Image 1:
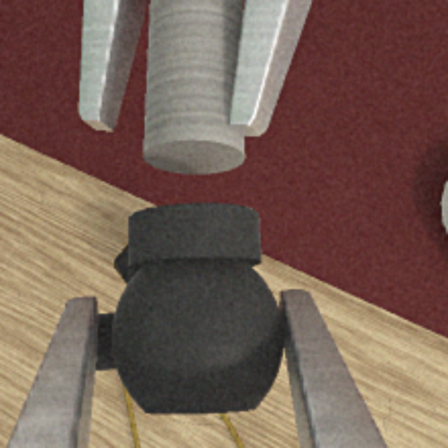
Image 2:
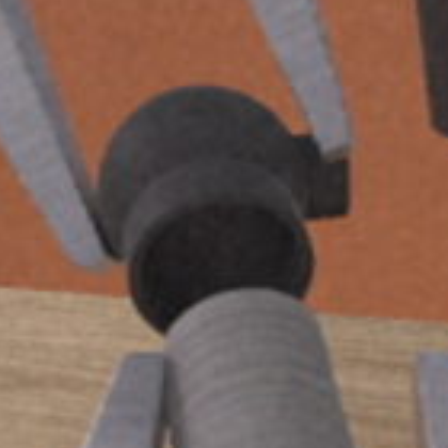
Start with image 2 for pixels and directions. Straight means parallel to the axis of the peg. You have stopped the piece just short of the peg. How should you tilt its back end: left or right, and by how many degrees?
Right, 2°
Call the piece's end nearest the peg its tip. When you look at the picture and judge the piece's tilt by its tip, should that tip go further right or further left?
The tip should go further left.
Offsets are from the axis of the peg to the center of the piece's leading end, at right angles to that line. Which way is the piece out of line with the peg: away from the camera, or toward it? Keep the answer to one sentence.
It is out of line toward the camera.
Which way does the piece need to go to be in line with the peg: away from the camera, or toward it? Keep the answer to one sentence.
It needs to go away from the camera.
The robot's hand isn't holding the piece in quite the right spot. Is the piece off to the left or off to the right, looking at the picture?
It's off to the left.
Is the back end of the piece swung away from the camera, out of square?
Yes
